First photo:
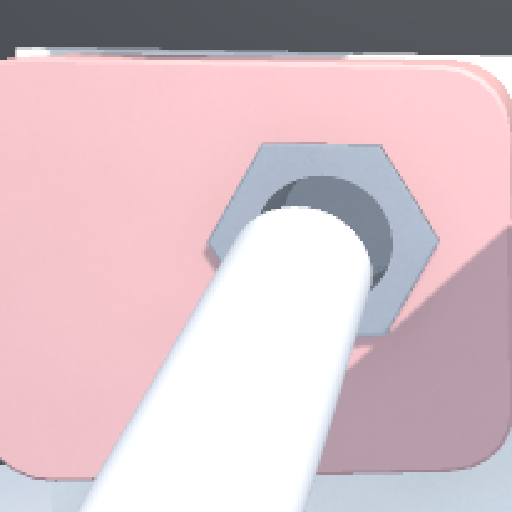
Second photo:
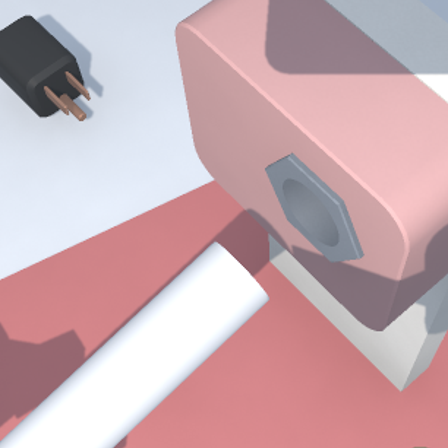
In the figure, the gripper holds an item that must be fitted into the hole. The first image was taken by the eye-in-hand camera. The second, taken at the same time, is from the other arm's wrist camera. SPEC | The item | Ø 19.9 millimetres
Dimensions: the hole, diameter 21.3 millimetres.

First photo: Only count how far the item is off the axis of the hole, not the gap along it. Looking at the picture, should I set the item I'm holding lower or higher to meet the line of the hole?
higher
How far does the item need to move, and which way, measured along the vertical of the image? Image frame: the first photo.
1 mm toward the top
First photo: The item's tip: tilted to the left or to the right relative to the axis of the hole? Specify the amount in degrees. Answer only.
Left, 1°
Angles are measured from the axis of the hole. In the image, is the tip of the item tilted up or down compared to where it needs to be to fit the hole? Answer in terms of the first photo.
up
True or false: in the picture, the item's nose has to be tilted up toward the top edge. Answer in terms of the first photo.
False
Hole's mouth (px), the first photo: (324, 242)
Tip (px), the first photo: (300, 272)
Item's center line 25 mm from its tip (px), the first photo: (270, 341)
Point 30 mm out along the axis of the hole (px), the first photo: (289, 274)
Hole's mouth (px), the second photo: (310, 213)
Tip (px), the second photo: (242, 270)
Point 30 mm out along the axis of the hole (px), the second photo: (221, 284)
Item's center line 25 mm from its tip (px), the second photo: (168, 339)
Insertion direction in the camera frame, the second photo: [0.74, -0.62, 0.27]
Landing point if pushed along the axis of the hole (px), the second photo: (311, 215)
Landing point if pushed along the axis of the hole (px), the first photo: (326, 247)
